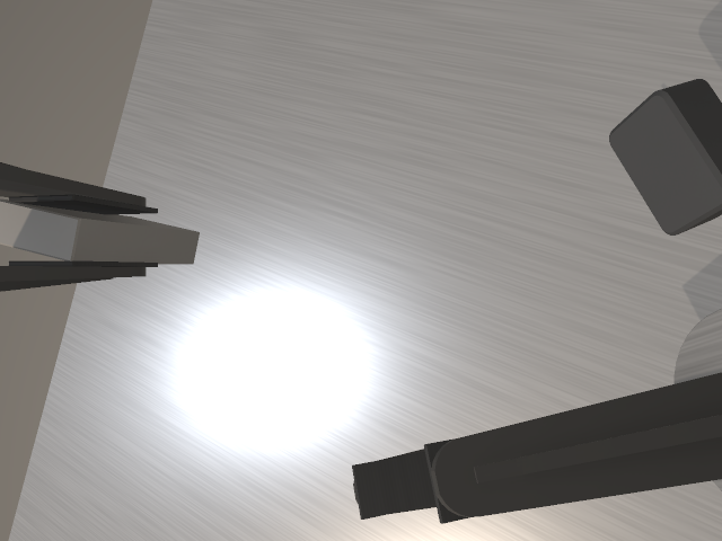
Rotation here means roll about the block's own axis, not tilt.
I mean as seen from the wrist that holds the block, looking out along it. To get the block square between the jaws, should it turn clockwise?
no

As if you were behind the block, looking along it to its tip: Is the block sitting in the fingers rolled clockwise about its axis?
yes

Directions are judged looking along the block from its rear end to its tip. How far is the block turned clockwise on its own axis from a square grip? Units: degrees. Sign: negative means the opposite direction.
13

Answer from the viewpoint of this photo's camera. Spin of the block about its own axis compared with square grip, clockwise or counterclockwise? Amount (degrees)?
clockwise, 13°
